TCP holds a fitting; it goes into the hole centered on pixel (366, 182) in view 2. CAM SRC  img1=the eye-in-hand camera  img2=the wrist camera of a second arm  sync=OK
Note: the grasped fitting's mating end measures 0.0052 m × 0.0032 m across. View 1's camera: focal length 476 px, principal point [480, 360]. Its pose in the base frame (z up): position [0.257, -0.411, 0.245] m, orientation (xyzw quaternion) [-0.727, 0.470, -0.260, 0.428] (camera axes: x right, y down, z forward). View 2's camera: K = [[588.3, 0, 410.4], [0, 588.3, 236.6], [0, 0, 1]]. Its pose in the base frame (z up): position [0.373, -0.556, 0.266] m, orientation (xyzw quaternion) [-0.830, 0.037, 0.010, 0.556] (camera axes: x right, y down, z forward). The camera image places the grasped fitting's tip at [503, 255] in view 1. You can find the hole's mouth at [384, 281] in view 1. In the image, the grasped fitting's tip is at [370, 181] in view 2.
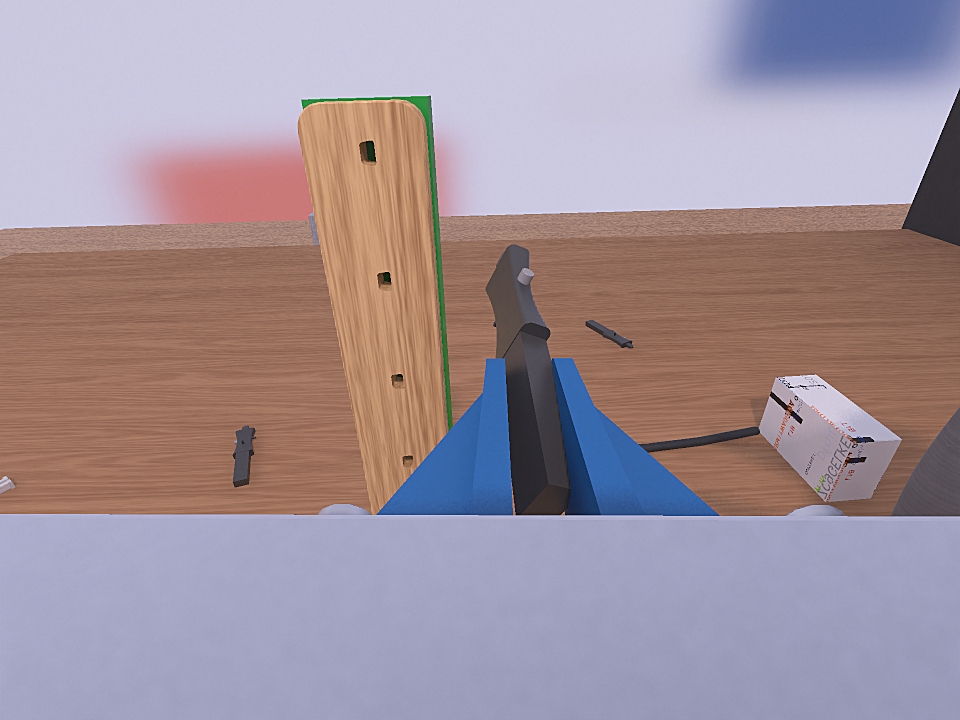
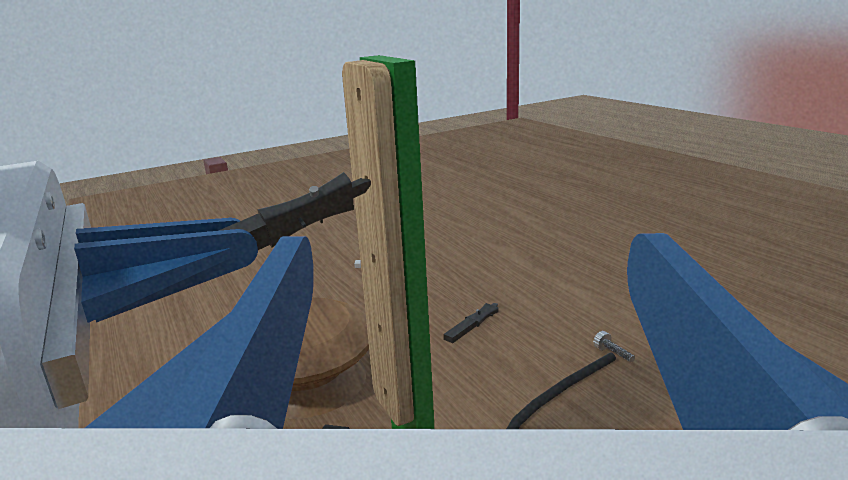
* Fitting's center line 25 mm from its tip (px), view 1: [514, 313]
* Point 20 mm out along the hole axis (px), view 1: [368, 310]
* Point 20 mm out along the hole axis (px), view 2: [318, 191]
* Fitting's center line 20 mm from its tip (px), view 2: [316, 205]
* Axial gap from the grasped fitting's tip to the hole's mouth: 12.0 mm
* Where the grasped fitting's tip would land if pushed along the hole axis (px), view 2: [402, 175]
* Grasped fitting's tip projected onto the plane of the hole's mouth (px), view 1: [503, 241]
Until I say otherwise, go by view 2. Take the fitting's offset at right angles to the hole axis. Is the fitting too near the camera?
Yes
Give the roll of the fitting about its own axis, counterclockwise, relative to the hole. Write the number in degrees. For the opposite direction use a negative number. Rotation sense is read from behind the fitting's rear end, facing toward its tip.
-26
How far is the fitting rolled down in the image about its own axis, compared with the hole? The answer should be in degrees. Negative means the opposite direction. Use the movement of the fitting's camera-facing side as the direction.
+26
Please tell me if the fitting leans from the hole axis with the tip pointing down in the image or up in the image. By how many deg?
12° up
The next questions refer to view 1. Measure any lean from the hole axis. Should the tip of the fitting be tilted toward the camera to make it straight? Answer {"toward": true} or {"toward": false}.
{"toward": false}
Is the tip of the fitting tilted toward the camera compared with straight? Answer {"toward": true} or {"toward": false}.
{"toward": true}
